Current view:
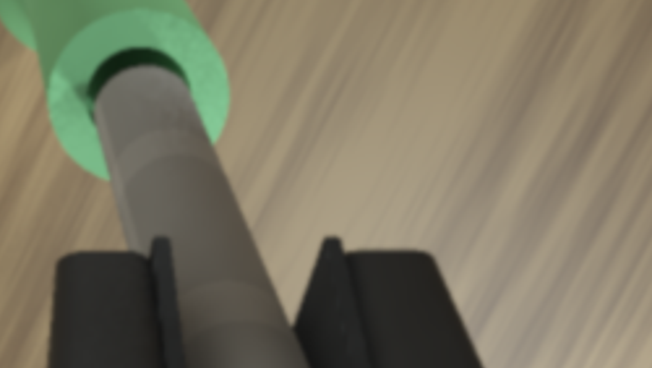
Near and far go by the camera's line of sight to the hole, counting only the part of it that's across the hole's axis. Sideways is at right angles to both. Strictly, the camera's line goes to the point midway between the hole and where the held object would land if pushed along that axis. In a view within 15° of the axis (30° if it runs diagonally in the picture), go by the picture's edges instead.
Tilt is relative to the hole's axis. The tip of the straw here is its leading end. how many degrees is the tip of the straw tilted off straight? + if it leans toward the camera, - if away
+6°
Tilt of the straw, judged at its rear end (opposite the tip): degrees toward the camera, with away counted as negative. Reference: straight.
-6°
